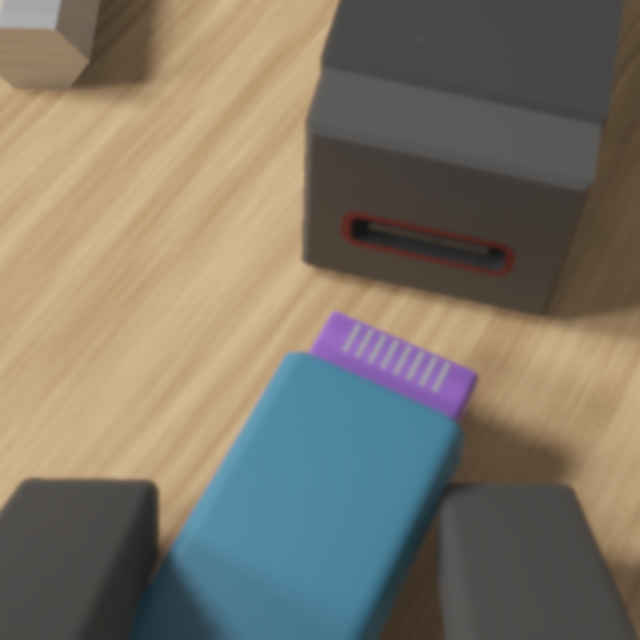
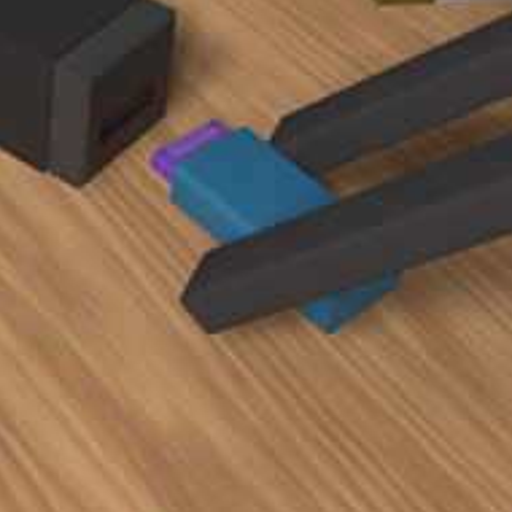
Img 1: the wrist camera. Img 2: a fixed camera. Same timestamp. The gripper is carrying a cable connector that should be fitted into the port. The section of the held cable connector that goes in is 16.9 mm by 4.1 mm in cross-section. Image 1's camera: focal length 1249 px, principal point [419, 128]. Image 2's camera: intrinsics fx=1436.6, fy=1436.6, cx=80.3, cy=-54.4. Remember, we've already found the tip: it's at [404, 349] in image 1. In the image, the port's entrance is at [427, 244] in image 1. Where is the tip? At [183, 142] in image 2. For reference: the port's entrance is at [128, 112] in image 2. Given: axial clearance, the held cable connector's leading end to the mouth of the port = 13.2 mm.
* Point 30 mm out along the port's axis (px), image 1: [368, 500]
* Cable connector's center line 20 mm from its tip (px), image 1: [315, 517]
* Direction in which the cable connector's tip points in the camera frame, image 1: [0.42, -0.70, 0.58]
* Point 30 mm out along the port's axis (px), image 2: [256, 181]
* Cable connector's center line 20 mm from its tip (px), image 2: [255, 201]
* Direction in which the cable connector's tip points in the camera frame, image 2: [-0.63, -0.46, 0.63]
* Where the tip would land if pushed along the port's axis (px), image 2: [128, 113]
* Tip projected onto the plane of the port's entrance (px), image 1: [428, 245]
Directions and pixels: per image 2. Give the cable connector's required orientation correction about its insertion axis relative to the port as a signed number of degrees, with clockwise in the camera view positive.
2°
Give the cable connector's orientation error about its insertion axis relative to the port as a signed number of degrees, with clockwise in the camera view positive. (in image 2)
-2°
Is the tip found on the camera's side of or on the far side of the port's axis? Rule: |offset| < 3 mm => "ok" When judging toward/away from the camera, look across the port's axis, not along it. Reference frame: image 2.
ok
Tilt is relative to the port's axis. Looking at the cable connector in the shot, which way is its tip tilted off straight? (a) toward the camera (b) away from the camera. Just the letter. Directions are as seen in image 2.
b
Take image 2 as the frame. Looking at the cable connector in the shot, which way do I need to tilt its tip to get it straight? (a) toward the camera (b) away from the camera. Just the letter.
a
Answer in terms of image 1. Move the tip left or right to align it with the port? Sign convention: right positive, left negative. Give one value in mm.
-0.1
